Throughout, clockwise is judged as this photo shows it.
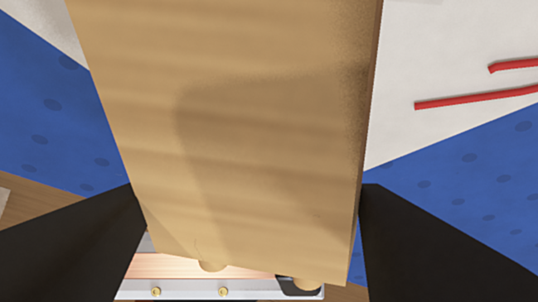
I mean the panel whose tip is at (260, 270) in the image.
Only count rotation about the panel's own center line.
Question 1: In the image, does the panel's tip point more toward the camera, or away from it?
away
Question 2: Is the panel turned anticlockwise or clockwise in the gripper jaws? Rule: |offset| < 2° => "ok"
clockwise
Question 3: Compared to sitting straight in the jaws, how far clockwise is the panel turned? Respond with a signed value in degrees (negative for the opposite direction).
12
